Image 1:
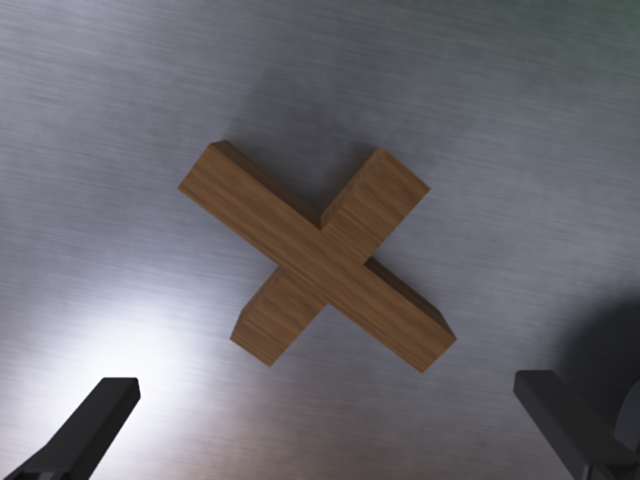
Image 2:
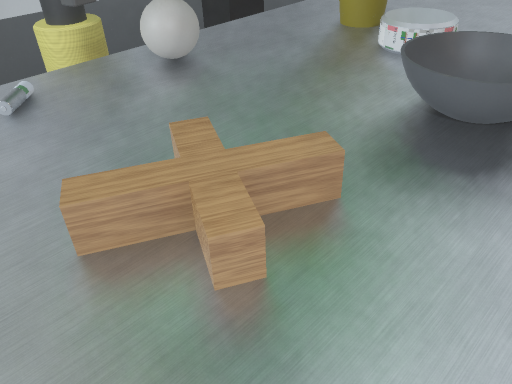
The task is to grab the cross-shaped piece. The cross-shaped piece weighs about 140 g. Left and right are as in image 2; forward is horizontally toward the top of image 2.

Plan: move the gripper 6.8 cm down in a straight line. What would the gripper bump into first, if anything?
Nothing
